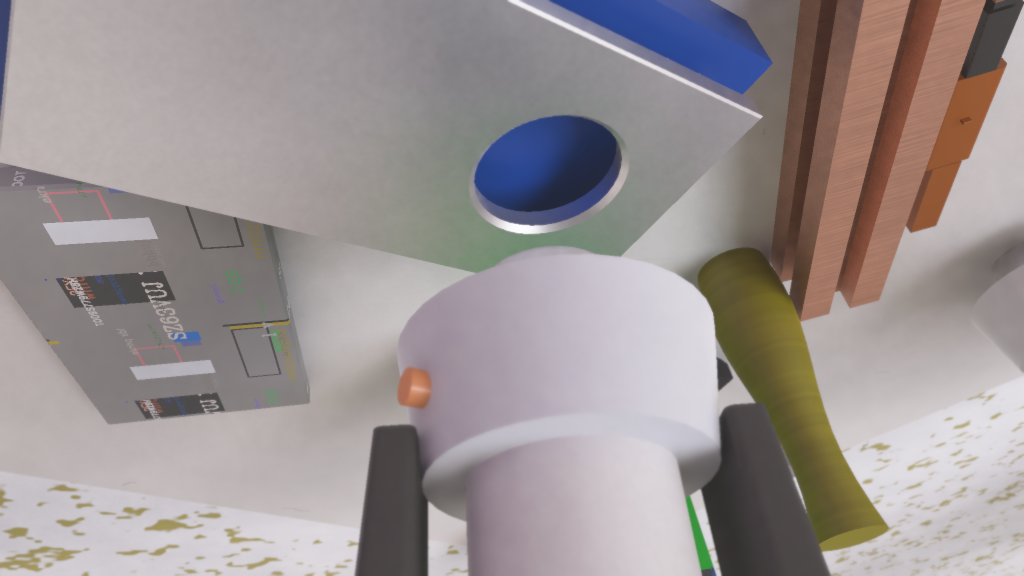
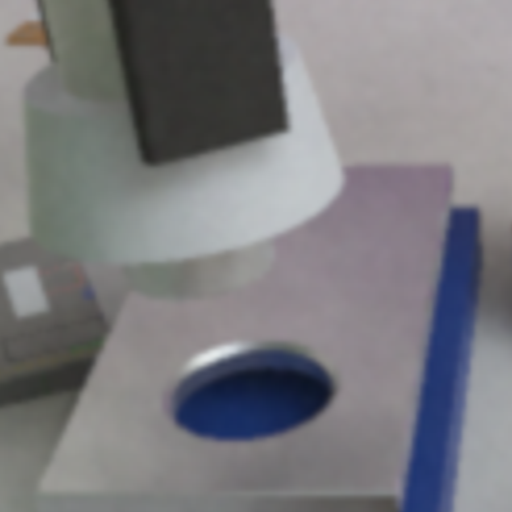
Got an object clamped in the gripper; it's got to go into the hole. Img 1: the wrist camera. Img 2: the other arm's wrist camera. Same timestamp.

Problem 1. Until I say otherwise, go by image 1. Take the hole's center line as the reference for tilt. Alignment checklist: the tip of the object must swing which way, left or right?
left

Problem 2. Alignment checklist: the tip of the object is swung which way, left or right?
right

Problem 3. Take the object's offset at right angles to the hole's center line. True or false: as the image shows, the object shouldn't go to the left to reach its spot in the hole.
True

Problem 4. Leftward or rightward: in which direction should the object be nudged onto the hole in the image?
Rightward

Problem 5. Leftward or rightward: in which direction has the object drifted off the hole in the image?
Leftward

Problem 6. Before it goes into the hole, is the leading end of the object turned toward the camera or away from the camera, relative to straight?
away

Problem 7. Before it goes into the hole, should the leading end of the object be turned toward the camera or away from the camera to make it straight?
toward

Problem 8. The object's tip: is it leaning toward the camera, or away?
away

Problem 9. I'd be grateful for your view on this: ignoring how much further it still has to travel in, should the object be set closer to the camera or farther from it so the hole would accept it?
closer

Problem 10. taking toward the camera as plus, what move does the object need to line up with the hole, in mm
+2 mm

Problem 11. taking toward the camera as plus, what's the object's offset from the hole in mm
-2 mm
